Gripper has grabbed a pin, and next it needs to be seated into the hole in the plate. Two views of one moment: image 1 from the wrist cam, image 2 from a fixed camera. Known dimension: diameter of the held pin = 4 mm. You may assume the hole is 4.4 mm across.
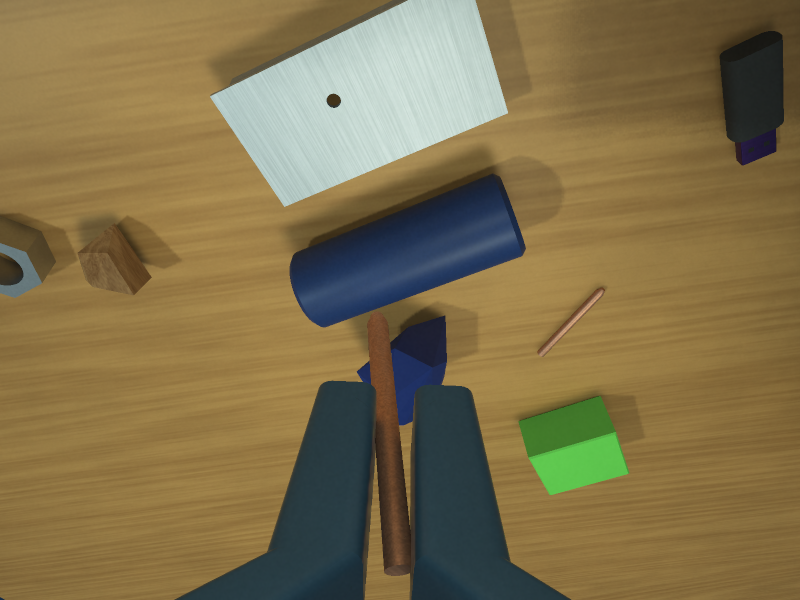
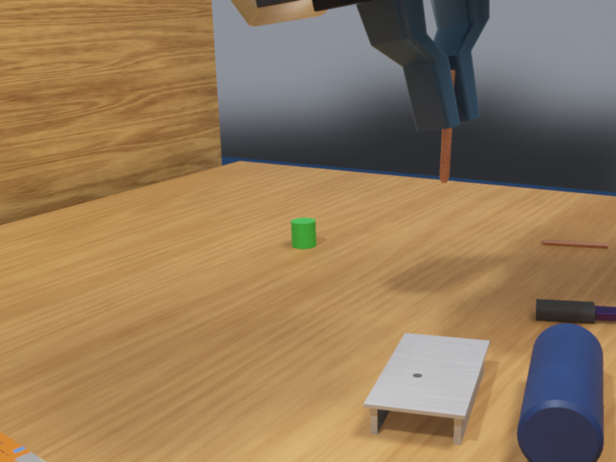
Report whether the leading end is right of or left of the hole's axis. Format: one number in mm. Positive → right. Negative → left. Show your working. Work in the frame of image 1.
Leading end at (376, 315), hole at (333, 100)
Gap along the axis ≈ 88.0 mm
Pushed straight in, it lands at (366, 122)
Its miss has a component of 32.4 px right
Scale that way ≈ 3.24 px/mm
Offset = 32.4 / 3.24 = 10.0 mm
Answer: +10.0
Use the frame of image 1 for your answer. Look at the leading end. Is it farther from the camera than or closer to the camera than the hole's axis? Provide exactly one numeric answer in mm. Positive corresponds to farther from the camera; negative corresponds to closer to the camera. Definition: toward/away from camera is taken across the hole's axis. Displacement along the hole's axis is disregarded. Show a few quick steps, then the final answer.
Image 1: leading end at (376, 315), hole at (333, 100)
Image 2: leading end at (444, 182), hole at (417, 375)
Let g be the gap along the axis, d the offset away from image 1's camera, and s the offset to the right in image 1
s ≈ 10.0 mm
In image 1 it looks 38.4 mm out along the axis: 0.38 g + 0.92 d - 0.07 s = 38.4
In image 2 it looks 81.5 mm out along the axis: 0.91 g - 0.26 d + 0.33 s = 81.5
Solving: g = 87.7 mm, d = 6.3 mm
Answer: +6.3
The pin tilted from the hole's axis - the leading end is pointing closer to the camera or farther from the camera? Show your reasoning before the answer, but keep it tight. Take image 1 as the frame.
If it were straight, the pin would be seen about 44° from end-on
It's seen about 46° from end-on
Its tail end leans 46 - 44 = 2° farther from the camera, so its leading end points closer to the camera
Answer: Closer
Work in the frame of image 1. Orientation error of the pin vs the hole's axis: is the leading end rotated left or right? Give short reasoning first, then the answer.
Leading end at (376, 315)
30 mm back along its center line: (389, 454)
If it were straight, that would be at (384, 450)
The difference has a component of 5.2 px right
At about 6.46 px/mm, that's 5.2 / 6.46 = 0.8 mm
Its tail end leans asin(0.8 / 30) = 2° that way, so its leading end points left
Answer: Left
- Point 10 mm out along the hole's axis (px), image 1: (333, 114)
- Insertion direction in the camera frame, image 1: [-0.07, -0.67, 0.74]
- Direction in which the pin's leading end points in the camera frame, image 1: [-0.09, -0.70, 0.71]
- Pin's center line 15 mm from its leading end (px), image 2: (446, 147)
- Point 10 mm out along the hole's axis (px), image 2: (417, 355)
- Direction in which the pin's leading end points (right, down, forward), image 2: [-0.01, 0.96, 0.27]
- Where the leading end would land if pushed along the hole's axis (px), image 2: (442, 372)
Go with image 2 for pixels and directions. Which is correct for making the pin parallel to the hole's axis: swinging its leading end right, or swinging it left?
Right
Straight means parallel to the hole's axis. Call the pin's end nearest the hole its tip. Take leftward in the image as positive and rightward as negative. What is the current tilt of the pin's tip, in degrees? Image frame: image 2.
3°
